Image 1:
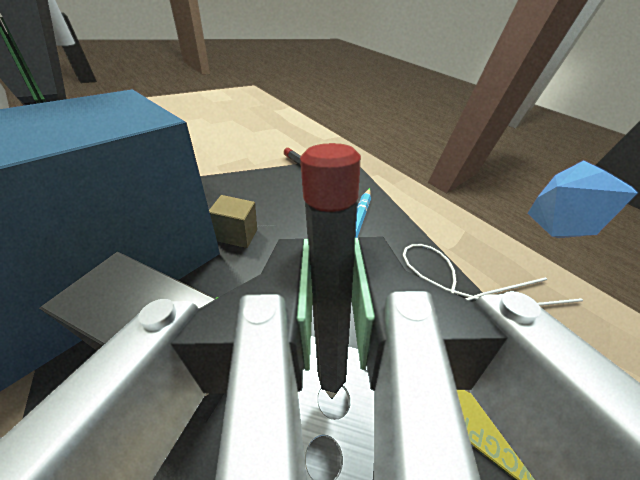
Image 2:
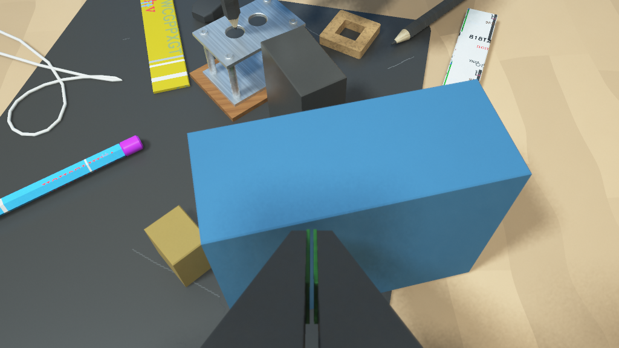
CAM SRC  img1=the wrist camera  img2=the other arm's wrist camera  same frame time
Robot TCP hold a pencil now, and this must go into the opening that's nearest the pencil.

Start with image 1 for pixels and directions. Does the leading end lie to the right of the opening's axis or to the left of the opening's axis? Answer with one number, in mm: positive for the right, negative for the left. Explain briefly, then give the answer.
Leading end at (331, 397), opening at (334, 399)
Gap along the axis ≈ 2.4 mm
Pushed straight in, it lands at (330, 399)
Its miss has a component of 3.2 px to the left
Scale that way ≈ 2.6 px/mm
Offset = 3.2 / 2.6 = 1.2 mm
Answer: -1.2
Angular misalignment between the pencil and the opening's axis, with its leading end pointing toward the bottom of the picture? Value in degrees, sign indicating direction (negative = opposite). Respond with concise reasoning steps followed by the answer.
Leading end at (331, 397)
50 mm back along its center line: (331, 312)
If it were straight, that would be at (364, 345)
The difference has a component of 34.0 px toward the top of the picture
At about 3.93 px/mm, that's 34.0 / 3.93 = 8.7 mm
Its tail end leans asin(8.7 / 50) = 10° that way, so its leading end points toward the bottom of the picture
Answer: 10
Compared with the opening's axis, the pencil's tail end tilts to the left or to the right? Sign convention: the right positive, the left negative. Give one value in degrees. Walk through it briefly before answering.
Leading end at (331, 397)
50 mm back along its center line: (331, 312)
If it were straight, that would be at (364, 345)
The difference has a component of 29.0 px to the left
At about 4.01 px/mm, that's 29.0 / 4.01 = 7.2 mm
Its tail end leans asin(7.2 / 50) = 8° that way, so its leading end points to the right
Answer: -8
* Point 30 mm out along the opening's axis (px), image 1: (349, 375)
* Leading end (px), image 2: (235, 29)
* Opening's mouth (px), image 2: (234, 31)
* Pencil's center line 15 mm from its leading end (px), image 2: (232, 13)
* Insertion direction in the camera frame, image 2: [0.01, 0.55, 0.83]
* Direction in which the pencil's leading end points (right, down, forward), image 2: [0.00, 0.35, 0.94]
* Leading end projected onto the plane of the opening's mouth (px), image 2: (236, 32)
